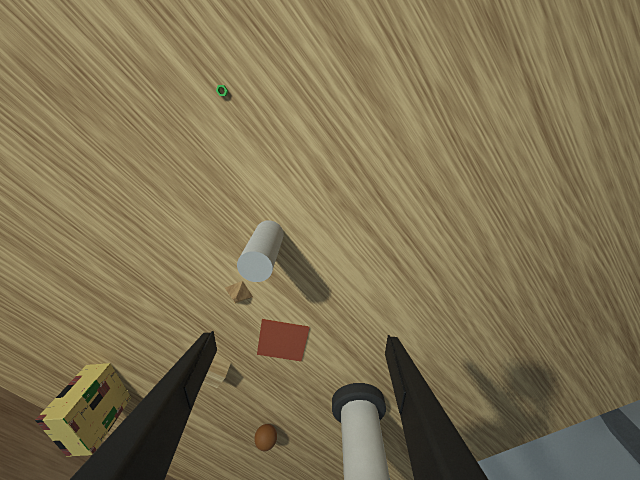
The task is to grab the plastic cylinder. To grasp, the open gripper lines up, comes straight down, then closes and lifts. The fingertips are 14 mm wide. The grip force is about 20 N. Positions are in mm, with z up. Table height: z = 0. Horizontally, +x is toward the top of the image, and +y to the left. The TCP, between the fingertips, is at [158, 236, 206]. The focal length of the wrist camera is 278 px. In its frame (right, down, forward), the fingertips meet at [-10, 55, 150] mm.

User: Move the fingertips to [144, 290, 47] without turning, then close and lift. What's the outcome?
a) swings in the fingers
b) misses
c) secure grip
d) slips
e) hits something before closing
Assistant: c

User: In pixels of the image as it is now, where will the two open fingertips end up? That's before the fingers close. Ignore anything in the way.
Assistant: [220, 239] and [305, 241]
